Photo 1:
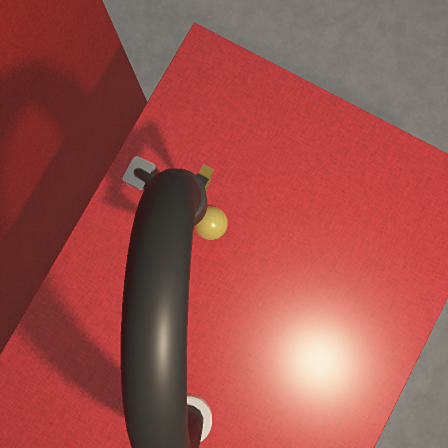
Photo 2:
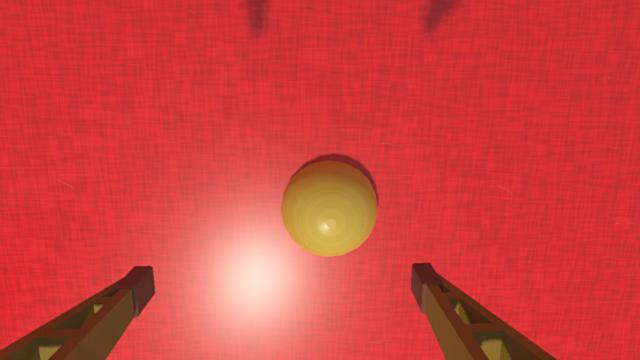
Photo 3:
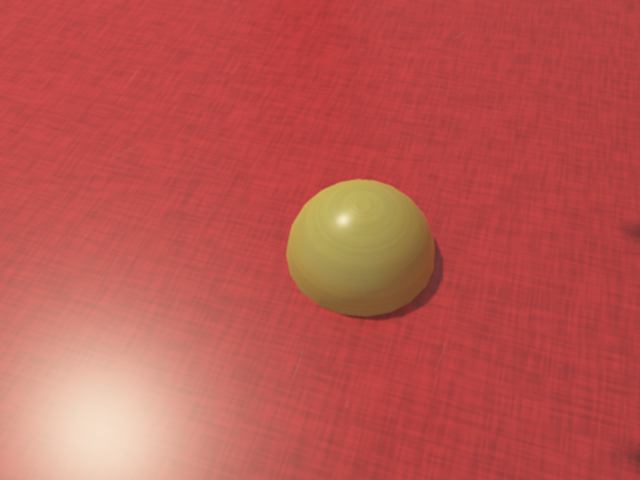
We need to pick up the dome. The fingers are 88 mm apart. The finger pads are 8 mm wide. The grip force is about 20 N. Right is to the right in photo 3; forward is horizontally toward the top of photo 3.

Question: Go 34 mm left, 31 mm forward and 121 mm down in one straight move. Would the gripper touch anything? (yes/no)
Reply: no
